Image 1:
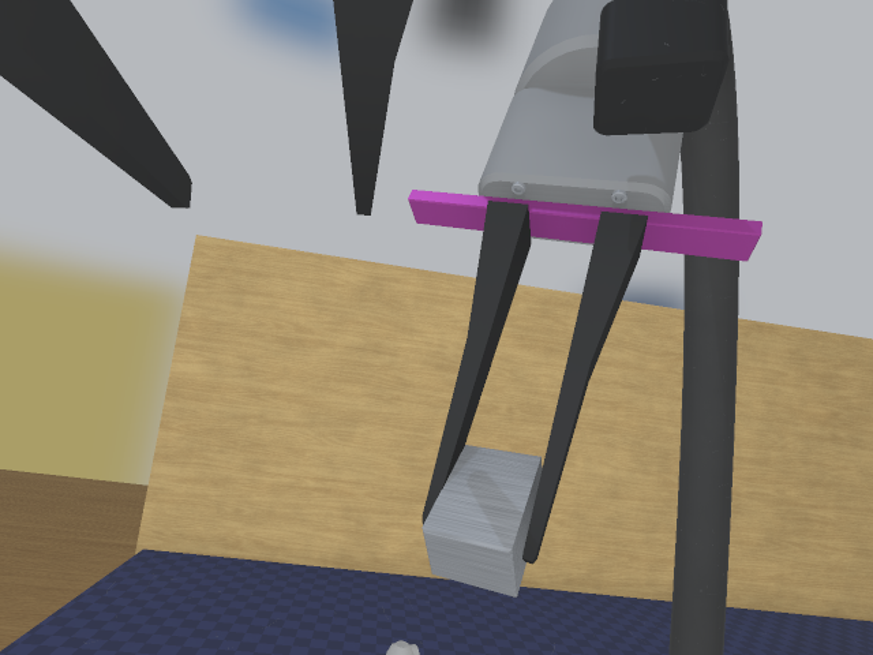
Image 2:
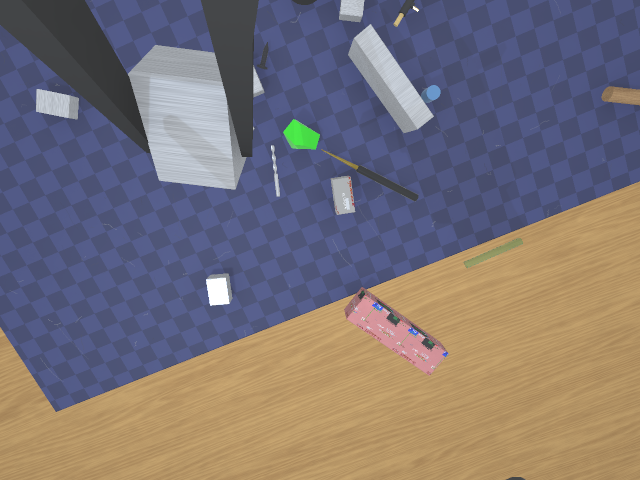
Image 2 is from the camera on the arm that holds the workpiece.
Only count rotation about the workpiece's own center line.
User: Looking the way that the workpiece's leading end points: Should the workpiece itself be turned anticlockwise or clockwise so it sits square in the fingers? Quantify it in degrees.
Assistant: 8° anticlockwise
